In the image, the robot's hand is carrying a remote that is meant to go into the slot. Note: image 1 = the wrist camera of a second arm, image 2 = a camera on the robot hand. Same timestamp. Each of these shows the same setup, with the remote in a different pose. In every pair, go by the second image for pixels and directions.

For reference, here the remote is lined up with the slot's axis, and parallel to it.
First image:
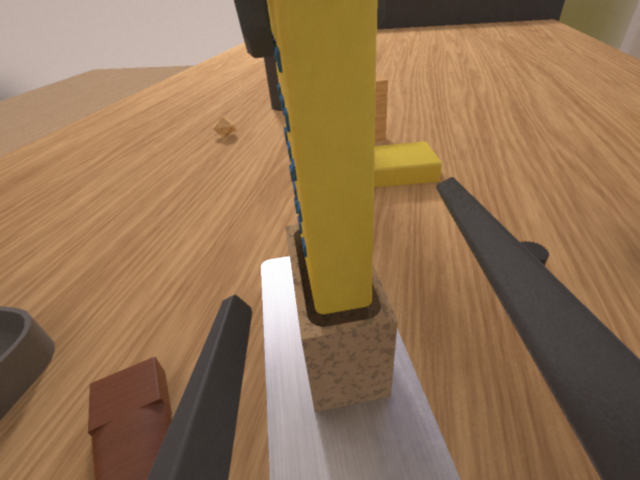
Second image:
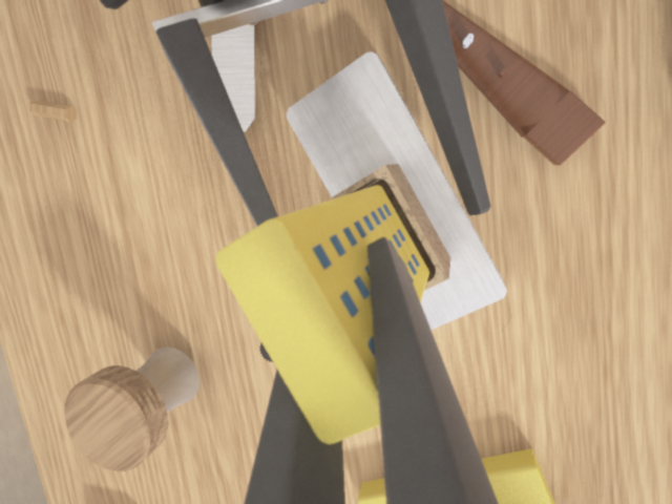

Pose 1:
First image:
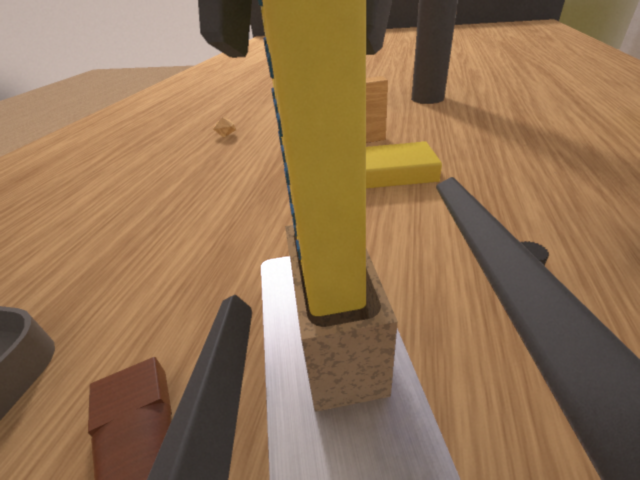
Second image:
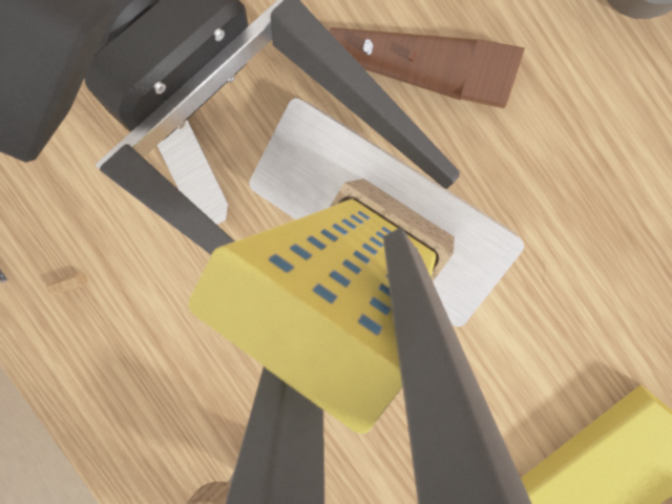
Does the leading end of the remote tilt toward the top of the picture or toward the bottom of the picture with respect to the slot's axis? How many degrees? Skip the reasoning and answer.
0.1° down
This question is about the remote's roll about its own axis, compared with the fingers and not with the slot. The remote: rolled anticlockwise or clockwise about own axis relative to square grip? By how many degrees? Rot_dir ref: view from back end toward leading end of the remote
27.8° anticlockwise
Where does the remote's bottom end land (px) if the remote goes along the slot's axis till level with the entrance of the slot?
(383, 241)
